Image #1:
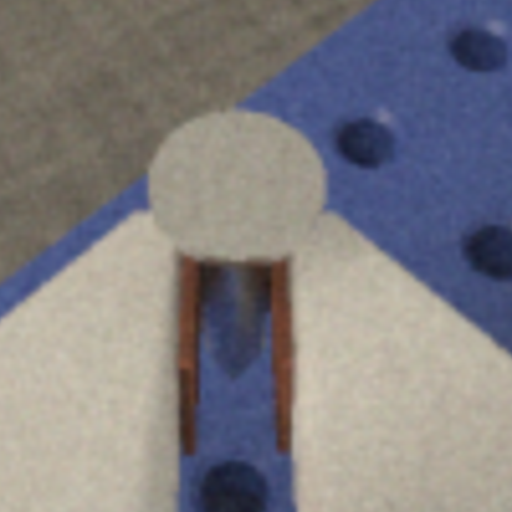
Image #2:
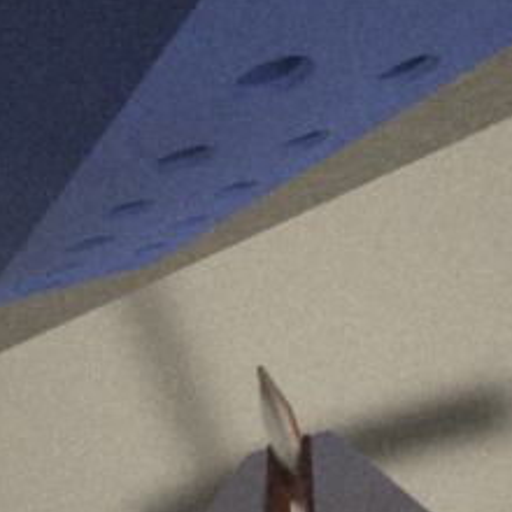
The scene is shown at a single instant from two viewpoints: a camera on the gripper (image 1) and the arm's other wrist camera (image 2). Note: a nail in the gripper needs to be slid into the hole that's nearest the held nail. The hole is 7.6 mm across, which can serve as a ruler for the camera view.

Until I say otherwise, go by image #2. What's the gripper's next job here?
It's lined up and straight, so slide it straight in.
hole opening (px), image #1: (234, 490)
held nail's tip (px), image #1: (234, 376)
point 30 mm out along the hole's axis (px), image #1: (234, 376)
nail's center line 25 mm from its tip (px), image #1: (236, 222)
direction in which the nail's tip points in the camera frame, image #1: [-0.06, 0.46, 0.89]
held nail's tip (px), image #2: (259, 365)
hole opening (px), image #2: (184, 160)
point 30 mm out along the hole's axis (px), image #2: (259, 364)
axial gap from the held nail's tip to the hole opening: 30.2 mm
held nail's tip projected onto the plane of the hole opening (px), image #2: (184, 159)
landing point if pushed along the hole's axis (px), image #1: (234, 490)

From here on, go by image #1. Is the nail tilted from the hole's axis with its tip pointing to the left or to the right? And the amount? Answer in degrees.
0 degrees
